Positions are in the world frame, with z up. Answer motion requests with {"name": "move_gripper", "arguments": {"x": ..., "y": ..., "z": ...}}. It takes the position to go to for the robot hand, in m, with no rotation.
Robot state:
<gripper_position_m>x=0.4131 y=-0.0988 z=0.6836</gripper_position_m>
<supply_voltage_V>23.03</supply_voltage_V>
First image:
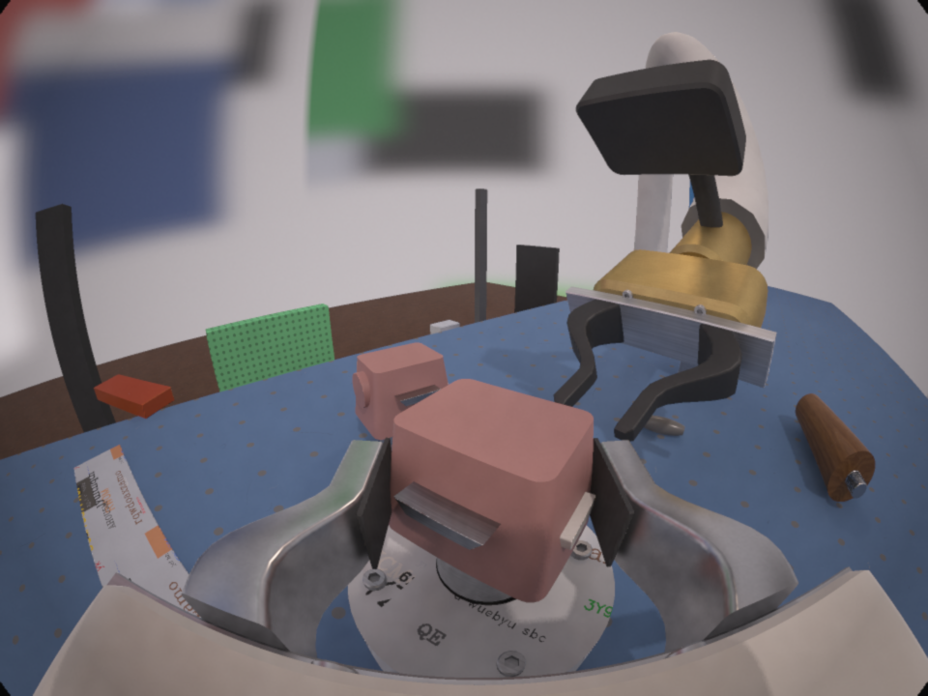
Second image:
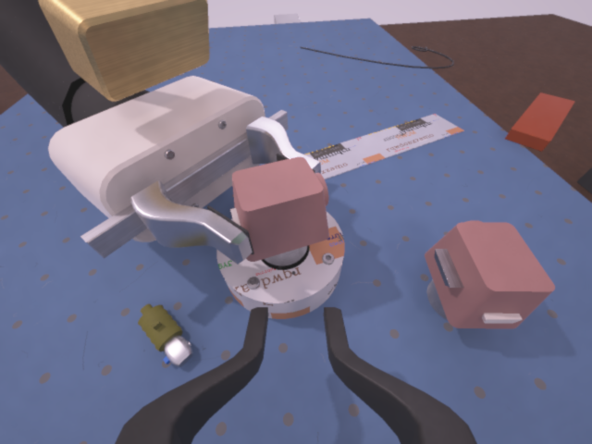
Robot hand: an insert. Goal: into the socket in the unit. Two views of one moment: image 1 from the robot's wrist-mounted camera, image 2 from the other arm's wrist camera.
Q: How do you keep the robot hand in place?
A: {"name": "move_gripper", "arguments": {"x": 0.4131, "y": -0.0988, "z": 0.6836}}
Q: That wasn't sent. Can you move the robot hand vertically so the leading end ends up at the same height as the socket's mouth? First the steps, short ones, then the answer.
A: Now at x=0.4131 y=-0.0988 z=0.6836
Move by x=0.0000 y=0.0000 z=-0.0005
x: 0.4131 + 0.0000 = 0.4131
y: -0.0988 + 0.0000 = -0.0988
z: 0.6836 - 0.0005 = 0.6831
Final answer: {"name": "move_gripper", "arguments": {"x": 0.4131, "y": -0.0988, "z": 0.6831}}
